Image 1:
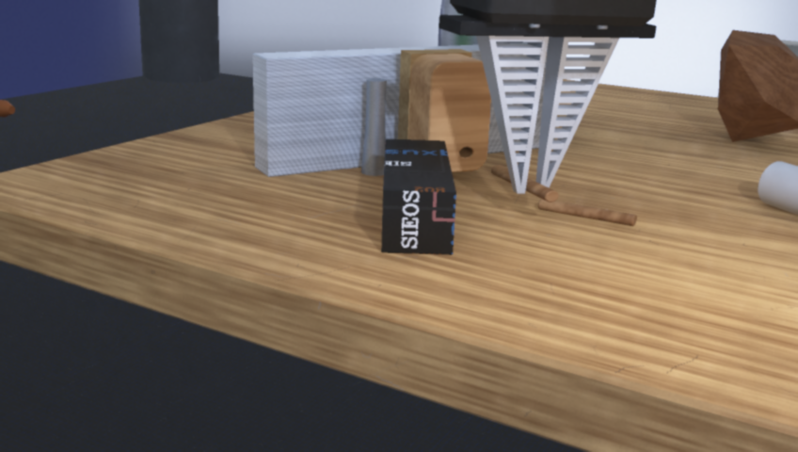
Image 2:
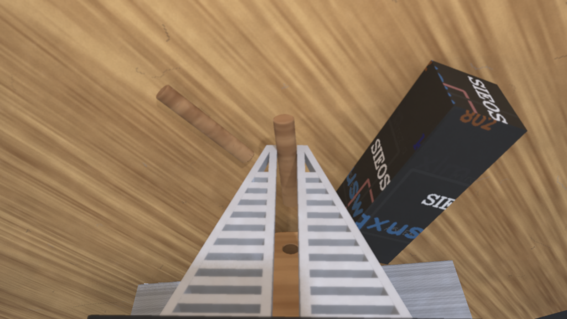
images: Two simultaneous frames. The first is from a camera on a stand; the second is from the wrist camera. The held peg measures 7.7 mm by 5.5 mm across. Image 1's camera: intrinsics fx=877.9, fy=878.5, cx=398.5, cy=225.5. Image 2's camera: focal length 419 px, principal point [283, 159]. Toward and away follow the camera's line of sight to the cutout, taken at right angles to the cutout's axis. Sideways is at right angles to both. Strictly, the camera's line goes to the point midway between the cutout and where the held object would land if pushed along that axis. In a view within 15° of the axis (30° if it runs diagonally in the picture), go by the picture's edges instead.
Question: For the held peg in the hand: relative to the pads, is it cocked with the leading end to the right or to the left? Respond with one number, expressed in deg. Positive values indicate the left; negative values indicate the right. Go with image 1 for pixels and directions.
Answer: +4
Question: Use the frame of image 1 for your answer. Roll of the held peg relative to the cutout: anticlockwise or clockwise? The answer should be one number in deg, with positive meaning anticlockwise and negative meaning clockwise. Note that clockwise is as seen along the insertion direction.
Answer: -2
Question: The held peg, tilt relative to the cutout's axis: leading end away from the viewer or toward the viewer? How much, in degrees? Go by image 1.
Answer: 4 degrees toward
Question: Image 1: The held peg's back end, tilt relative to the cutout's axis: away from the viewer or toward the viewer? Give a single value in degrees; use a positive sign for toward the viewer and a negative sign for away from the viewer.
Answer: -4
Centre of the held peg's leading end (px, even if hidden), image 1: [497, 169]
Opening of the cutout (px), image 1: [466, 152]
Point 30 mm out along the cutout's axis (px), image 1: [491, 166]
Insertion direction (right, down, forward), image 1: [-0.37, -0.31, 0.88]
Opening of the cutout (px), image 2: [290, 248]
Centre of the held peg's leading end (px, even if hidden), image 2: [291, 202]
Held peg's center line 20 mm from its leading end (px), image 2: [288, 171]
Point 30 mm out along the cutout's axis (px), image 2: [291, 211]
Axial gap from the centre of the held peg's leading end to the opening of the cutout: 36 mm
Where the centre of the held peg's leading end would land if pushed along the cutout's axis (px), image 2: [290, 248]
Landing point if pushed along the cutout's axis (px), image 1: [466, 152]
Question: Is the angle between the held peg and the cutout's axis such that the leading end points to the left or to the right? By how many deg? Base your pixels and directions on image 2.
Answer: 4 degrees right
